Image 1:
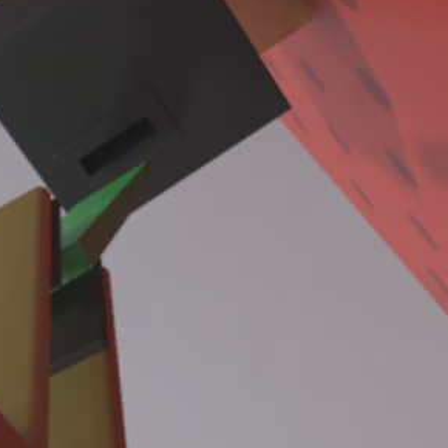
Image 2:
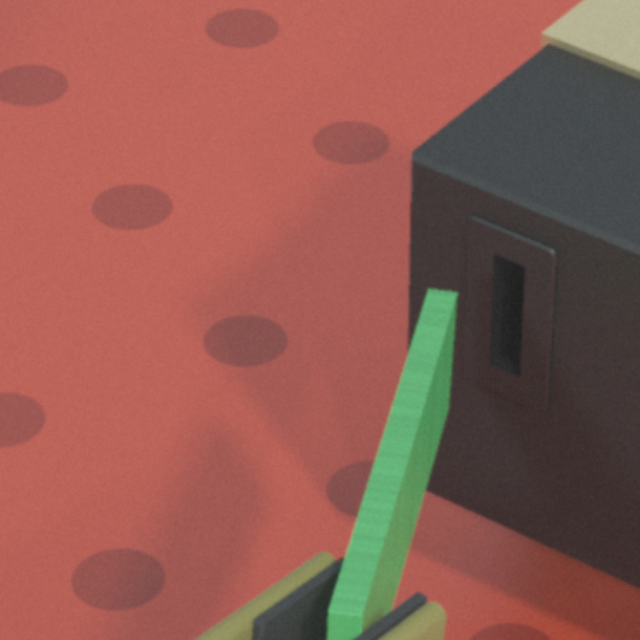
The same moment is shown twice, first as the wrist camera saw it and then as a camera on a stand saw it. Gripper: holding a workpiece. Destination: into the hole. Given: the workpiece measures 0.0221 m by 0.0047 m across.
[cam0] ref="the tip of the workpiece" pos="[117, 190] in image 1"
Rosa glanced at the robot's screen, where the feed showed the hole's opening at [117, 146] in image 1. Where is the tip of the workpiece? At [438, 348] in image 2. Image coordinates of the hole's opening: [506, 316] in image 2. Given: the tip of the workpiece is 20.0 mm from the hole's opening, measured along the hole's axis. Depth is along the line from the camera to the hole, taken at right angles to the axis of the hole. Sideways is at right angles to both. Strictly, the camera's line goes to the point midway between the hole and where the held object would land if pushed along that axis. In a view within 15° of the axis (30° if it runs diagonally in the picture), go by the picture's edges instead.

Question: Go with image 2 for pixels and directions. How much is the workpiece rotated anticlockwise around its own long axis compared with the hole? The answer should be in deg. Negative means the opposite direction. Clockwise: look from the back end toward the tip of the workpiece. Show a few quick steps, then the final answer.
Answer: Across its tip, its midline runs from [424, 347] to [453, 350]
Matched to the hole, that would run from [424, 346] to [452, 350]
So it's rolled about 1° anticlockwise
=> 1
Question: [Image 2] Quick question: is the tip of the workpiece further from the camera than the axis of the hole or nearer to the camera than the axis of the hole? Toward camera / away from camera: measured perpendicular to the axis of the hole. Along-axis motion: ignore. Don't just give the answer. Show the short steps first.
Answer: Image 2: tip at [438, 348], hole at [506, 316]
Image 1: tip at [117, 190], hole at [117, 146]
Let g be the gap along the axis, d the offset away from image 2's camera, and s the offset downward in image 2
s ≈ -3.5 mm
In image 2 it looks 11.9 mm out along the axis: 0.74 g + 0.67 d = 11.9
In image 1 it looks -5.5 mm across the axis (right is positive): 0.88 d + 0.47 s = -5.5
Solving: g = 20.0 mm, d = -4.4 mm
=> nearer
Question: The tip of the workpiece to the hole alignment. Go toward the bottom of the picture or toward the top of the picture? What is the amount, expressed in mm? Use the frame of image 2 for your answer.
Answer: 3.5 mm down
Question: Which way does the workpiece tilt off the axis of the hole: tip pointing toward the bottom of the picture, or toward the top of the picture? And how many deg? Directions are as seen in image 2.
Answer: 16° up
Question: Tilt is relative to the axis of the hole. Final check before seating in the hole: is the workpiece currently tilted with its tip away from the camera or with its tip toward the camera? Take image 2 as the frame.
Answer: It is tilted with its tip 22° away from the camera.
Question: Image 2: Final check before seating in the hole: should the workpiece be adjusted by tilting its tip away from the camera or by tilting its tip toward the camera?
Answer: It should be adjusted by tilting its tip 22° toward the camera.
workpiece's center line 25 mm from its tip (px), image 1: [101, 207]
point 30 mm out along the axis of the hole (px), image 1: [143, 195]
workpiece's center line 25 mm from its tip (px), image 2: [415, 427]
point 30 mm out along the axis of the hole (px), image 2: [404, 407]
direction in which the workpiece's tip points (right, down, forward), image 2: [0.06, -0.47, 0.88]
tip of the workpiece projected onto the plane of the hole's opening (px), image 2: [506, 289]
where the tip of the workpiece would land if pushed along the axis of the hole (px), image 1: [102, 157]
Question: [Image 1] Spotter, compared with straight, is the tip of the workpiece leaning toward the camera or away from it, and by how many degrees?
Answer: Away from the camera, 25°
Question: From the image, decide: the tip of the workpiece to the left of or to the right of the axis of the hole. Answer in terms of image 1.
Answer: left
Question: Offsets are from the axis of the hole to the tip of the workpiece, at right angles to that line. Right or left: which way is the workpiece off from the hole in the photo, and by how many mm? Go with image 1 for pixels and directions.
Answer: Left, 5.5 mm
